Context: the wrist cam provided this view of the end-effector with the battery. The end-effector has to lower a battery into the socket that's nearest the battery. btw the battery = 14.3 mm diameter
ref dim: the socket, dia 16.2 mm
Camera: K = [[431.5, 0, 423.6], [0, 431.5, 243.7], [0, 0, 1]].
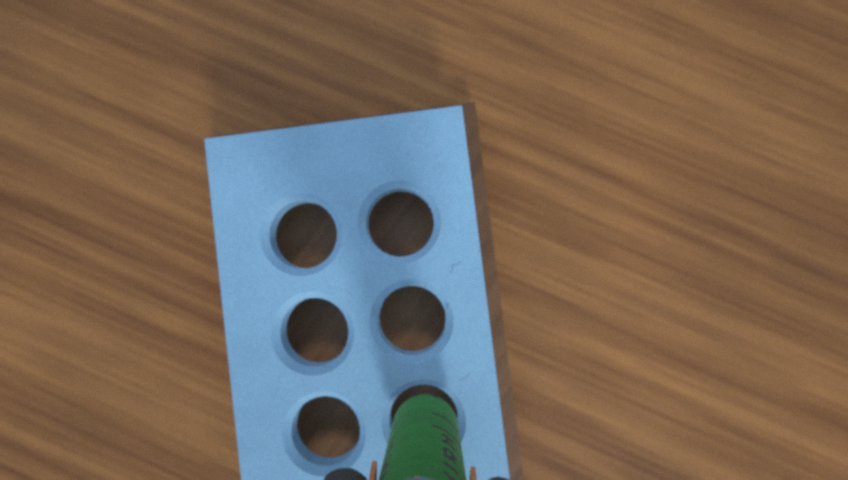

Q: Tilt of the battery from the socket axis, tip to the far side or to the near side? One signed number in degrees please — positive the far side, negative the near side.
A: 0
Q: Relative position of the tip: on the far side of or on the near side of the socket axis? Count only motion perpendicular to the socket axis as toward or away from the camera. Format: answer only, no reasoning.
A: near side
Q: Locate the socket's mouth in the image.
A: [423, 422]
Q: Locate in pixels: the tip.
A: [425, 426]
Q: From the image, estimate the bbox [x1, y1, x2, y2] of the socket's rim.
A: [388, 386, 458, 457]
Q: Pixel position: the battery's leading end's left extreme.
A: [393, 425]
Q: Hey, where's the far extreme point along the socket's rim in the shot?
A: [421, 457]
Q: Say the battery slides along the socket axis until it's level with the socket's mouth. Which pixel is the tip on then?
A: [425, 418]
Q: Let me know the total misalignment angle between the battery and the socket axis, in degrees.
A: 0
